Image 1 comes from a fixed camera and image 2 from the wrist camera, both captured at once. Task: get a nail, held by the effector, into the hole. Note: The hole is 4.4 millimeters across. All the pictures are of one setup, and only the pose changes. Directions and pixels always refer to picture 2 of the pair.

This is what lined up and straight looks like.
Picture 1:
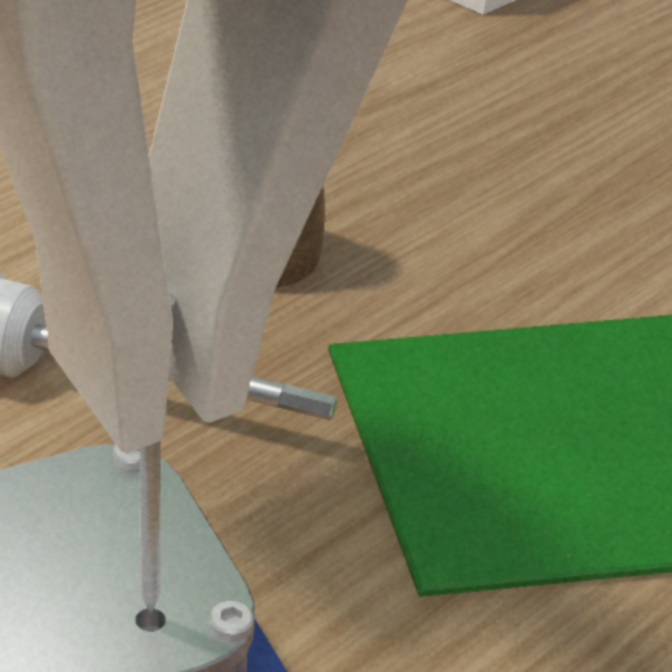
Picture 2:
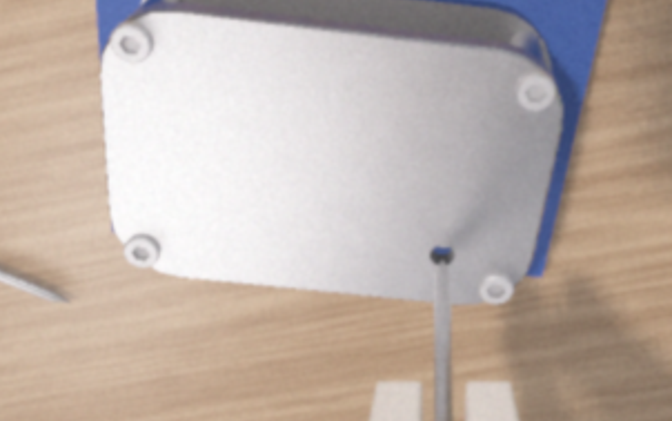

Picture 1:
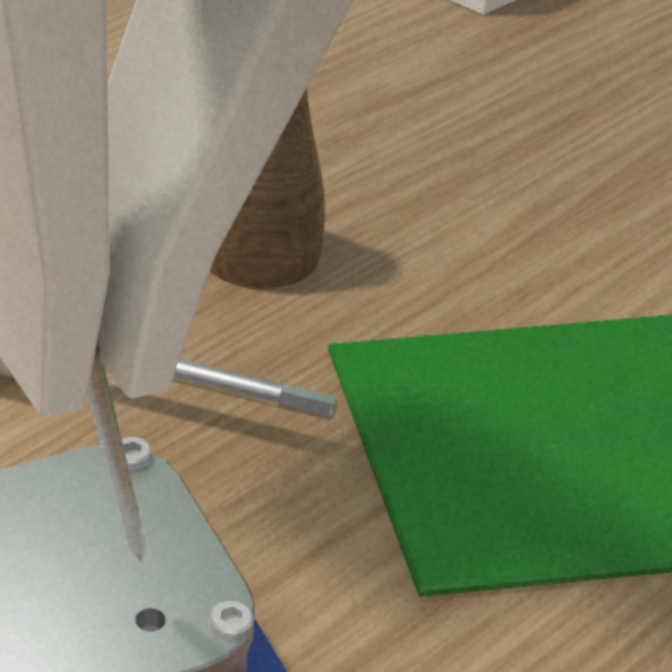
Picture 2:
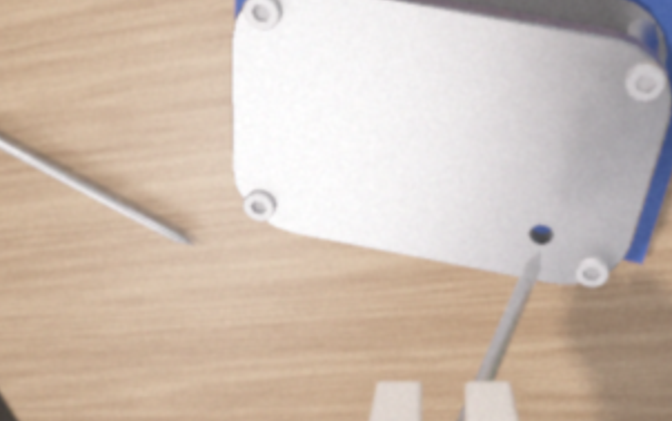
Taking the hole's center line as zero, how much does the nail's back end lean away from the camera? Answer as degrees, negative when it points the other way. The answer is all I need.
3.0
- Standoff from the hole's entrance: 9 mm

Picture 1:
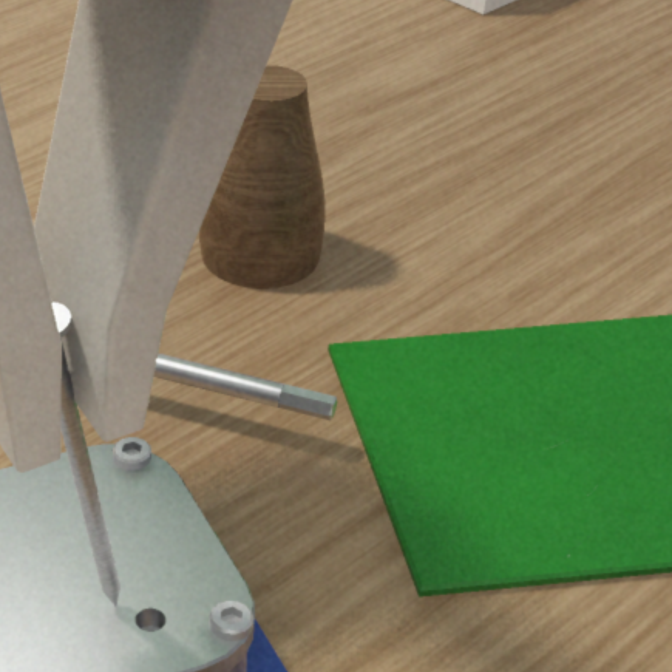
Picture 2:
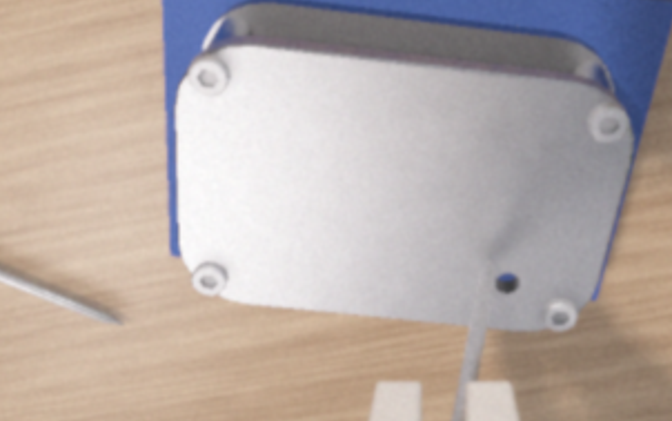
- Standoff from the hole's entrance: 0 mm
